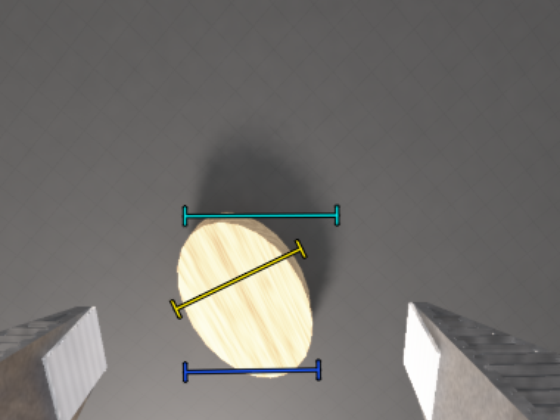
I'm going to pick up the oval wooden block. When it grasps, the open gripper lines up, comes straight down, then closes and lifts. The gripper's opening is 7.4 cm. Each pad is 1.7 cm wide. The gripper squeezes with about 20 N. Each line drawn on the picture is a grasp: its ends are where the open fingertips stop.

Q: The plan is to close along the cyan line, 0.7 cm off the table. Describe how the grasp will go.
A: A finger catches its edge, and pushes it aside.
